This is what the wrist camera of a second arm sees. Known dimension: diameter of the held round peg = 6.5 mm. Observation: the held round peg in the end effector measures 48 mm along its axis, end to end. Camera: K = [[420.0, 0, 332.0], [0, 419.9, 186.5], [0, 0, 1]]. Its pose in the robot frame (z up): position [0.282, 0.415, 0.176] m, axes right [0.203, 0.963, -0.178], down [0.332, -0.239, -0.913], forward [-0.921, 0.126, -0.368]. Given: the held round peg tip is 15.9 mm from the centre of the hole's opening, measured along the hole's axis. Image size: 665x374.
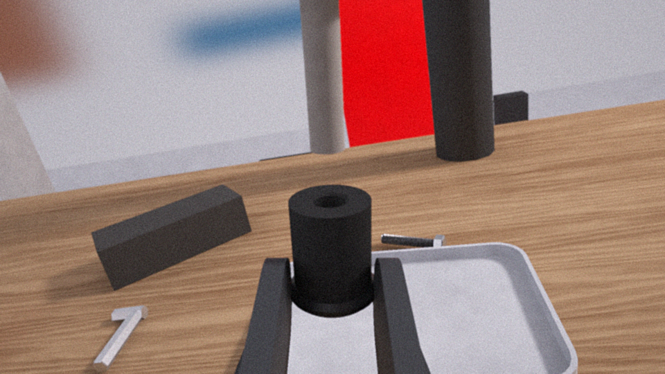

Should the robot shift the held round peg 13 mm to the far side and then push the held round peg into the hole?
Yes. It's already straight, so go ahead.
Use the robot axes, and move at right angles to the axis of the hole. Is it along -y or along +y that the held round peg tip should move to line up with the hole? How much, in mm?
+y, 2 mm
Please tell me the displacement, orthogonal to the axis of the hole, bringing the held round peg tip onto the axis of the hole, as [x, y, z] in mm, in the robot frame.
[-12.8, 2.4, 0.0]
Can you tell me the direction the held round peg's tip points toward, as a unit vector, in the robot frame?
[-0.02, -0.13, -0.99]
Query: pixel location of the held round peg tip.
(327, 149)
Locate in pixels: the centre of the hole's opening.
(329, 199)
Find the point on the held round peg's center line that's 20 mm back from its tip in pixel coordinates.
(321, 35)
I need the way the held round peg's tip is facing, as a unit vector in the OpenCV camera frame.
[0.05, 0.93, 0.37]
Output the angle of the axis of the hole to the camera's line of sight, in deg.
66 deg
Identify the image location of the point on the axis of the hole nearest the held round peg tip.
(327, 131)
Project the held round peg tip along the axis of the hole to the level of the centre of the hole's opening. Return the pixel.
(330, 225)
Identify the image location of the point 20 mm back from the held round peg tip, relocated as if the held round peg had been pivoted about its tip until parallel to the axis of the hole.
(322, 35)
